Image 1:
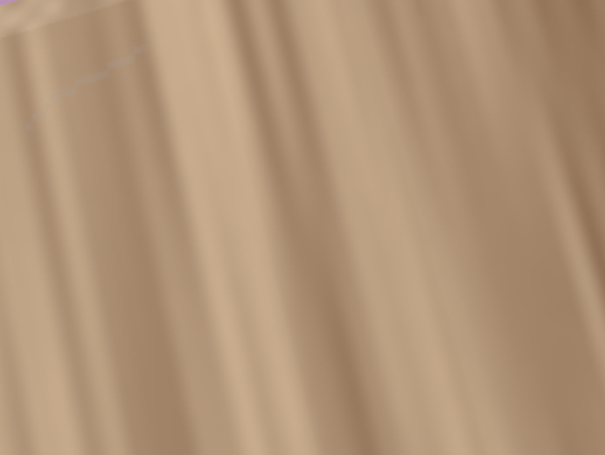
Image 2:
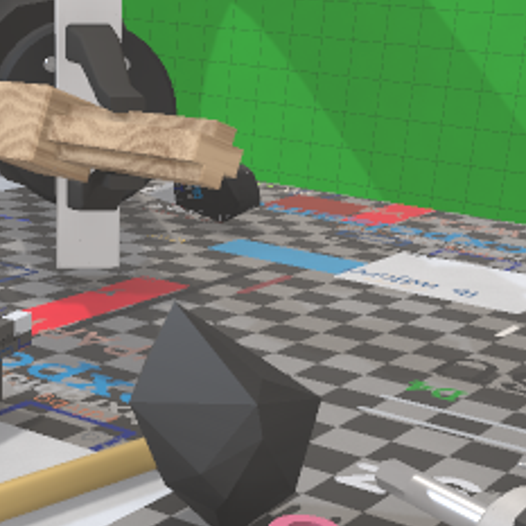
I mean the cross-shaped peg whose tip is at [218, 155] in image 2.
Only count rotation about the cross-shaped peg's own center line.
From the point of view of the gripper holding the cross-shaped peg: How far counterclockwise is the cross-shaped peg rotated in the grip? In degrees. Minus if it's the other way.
20
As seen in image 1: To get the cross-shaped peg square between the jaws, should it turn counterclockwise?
no
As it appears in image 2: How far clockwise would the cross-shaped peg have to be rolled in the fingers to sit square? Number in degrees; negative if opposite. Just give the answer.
-20
